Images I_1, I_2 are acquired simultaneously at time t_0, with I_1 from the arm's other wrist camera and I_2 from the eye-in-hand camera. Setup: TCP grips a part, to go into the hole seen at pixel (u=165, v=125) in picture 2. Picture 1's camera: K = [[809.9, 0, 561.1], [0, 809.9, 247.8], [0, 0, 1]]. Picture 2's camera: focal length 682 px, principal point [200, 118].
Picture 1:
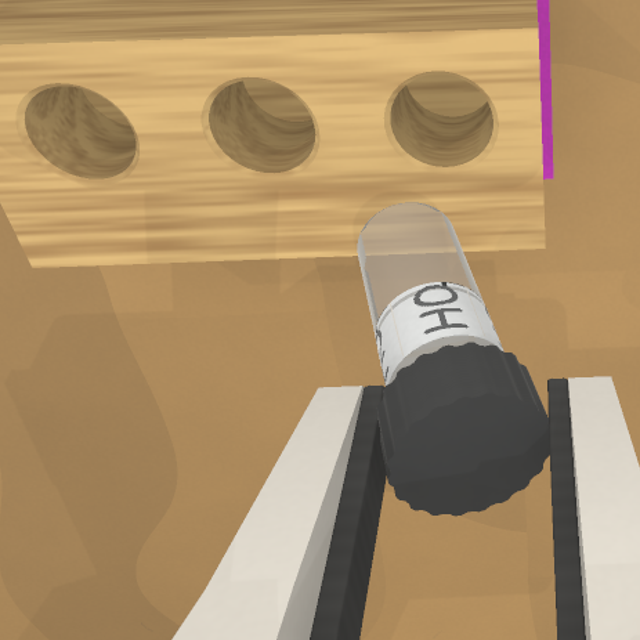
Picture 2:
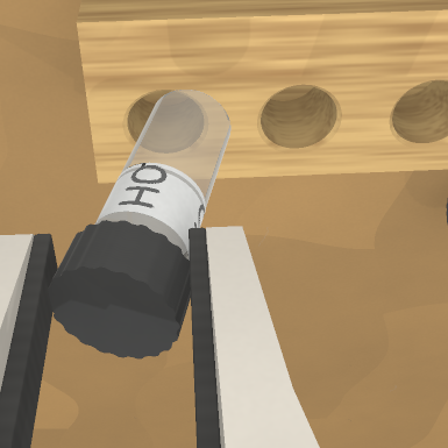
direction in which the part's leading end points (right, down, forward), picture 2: [0.23, -0.58, 0.78]
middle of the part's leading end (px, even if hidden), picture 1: [406, 241]
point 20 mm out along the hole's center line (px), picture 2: [166, 197]
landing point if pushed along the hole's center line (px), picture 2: [190, 76]
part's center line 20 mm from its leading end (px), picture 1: [434, 333]
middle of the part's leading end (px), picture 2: [192, 119]

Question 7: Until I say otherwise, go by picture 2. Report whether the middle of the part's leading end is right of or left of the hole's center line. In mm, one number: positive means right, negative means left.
4.7

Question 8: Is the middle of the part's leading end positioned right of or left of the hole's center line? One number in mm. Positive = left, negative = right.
-4.7
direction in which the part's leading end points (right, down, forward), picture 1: [-0.31, -0.53, 0.78]

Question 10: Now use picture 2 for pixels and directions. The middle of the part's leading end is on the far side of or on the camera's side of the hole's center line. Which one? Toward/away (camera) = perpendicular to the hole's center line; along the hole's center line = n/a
camera's side

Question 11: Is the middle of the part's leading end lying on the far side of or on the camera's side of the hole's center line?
camera's side

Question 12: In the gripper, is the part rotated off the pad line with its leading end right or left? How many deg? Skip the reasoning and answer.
16° right
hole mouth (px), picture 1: [441, 124]

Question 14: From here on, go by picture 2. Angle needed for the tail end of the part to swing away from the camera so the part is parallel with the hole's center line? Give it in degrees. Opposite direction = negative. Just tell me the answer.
-1

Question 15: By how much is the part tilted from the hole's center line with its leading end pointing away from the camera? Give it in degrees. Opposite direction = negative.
-1
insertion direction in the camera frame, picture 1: [-0.04, -0.58, 0.81]
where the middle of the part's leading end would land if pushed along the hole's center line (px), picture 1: [416, 190]

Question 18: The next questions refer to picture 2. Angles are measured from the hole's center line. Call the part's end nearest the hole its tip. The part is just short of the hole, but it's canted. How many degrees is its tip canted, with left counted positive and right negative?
-16°

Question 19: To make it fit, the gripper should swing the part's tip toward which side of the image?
Left
